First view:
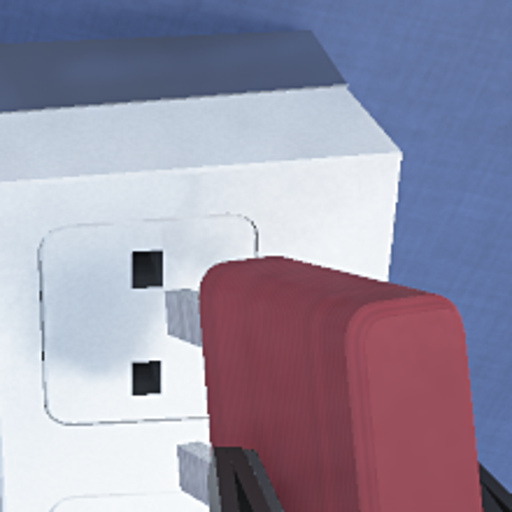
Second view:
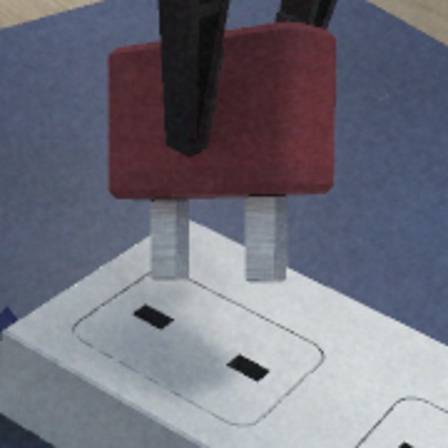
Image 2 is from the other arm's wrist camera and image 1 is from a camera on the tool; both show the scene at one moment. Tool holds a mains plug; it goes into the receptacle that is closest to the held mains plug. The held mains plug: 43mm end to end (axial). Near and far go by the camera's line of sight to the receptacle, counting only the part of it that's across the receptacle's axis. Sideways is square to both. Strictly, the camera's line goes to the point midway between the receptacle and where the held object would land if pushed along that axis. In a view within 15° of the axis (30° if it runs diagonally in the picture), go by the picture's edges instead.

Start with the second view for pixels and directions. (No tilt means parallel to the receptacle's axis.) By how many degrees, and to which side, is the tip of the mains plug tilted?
12° to the right
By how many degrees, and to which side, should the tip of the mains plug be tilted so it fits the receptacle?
12° to the left
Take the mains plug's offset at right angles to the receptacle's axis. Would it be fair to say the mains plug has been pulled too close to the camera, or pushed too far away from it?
pushed
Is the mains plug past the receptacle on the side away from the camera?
Yes
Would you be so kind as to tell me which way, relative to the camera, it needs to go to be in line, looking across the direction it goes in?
Toward the camera
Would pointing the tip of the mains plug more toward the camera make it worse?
Yes
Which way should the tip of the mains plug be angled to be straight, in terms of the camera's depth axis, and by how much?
Away from the camera, 32°
